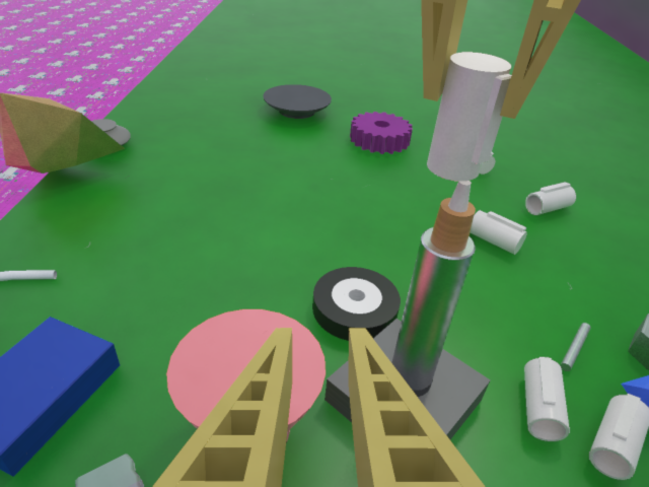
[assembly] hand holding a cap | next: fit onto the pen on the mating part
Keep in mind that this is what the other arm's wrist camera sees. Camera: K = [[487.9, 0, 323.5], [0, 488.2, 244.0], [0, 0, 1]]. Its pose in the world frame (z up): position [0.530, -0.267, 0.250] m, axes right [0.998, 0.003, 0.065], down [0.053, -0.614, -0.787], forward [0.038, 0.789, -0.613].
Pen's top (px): [464, 181]
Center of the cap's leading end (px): [452, 168]
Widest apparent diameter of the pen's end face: 12 px
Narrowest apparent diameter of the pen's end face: 6 px
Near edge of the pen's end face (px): [464, 184]
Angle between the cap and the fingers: 6.3°
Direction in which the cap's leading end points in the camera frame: [-0.07, 0.79, 0.61]
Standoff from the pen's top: 3 mm
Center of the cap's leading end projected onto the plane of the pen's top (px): [450, 177]
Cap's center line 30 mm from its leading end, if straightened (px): [475, 80]

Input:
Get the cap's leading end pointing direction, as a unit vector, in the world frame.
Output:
[0.00, 0.00, -1.00]

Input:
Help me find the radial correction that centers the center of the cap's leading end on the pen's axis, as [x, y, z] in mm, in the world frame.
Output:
[4.4, -2.8, 0.0]

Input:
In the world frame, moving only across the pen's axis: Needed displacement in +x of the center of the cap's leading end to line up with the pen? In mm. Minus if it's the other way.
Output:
+4

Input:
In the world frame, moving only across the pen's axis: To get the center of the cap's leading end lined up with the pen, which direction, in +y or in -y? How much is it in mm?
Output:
-y, 3 mm
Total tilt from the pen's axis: 0.2°
